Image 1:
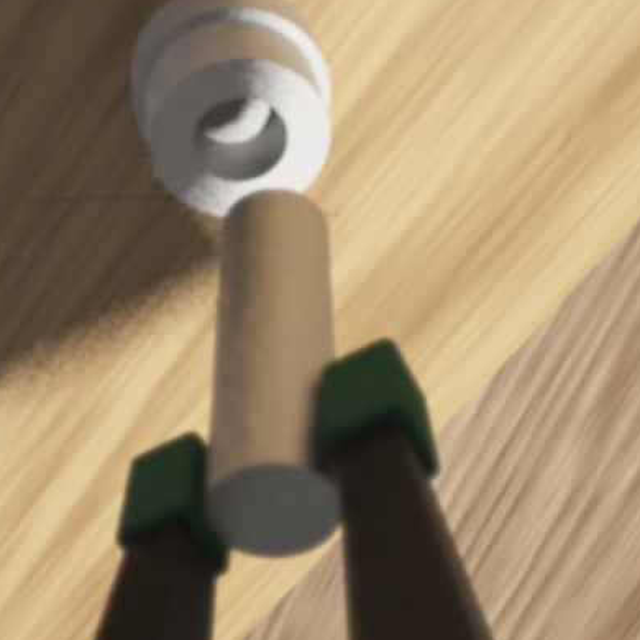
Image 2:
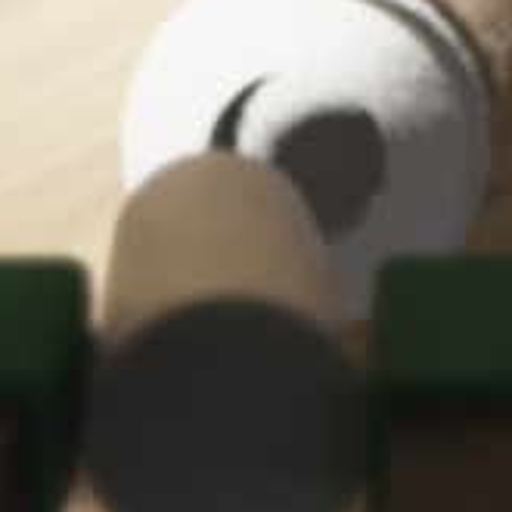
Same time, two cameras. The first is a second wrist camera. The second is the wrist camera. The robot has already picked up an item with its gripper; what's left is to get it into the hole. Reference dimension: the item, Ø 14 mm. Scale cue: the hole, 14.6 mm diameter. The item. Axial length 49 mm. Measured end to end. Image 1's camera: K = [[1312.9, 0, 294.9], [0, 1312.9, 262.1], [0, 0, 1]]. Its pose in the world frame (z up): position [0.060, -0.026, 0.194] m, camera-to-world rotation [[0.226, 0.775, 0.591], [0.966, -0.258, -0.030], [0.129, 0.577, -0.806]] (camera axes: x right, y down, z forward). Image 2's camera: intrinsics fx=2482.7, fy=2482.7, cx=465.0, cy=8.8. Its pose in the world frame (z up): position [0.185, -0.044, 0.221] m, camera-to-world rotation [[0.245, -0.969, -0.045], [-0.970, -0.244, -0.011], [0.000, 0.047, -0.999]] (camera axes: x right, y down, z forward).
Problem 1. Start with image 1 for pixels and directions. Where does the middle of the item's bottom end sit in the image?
[275, 232]

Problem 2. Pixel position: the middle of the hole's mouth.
[240, 140]

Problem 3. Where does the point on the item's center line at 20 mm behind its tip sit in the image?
[274, 330]

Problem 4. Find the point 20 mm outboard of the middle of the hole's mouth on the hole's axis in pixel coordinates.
[254, 213]

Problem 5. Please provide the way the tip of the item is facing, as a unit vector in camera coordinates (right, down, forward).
[-0.01, -0.60, 0.80]

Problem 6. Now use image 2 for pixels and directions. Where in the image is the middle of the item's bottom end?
[215, 251]

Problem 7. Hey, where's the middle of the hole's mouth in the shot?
[295, 160]

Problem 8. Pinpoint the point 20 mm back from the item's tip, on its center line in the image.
[219, 313]

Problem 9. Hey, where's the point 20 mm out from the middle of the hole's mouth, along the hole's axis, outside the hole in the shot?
[276, 190]

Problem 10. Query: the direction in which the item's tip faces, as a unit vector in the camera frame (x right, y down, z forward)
[-0.11, -0.09, 0.99]

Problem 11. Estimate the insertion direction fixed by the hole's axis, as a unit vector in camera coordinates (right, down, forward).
[0.00, -0.05, 1.00]

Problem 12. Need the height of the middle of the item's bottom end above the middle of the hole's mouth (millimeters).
31

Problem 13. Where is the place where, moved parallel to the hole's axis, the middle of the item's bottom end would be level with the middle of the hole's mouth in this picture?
[253, 195]

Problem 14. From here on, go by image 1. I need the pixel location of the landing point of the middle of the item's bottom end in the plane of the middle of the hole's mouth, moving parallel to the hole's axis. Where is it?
[250, 116]

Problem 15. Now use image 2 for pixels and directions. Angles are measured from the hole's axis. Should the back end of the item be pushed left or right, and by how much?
Left, 7°

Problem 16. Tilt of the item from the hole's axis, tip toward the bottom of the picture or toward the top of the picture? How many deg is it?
2 deg up

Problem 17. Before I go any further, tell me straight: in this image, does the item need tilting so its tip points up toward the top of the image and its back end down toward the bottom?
No

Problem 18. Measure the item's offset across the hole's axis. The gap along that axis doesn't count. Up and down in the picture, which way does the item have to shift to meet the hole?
Up

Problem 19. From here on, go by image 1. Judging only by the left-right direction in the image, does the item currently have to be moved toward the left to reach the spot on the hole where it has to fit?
Yes

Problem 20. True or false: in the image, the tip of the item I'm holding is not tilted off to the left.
True
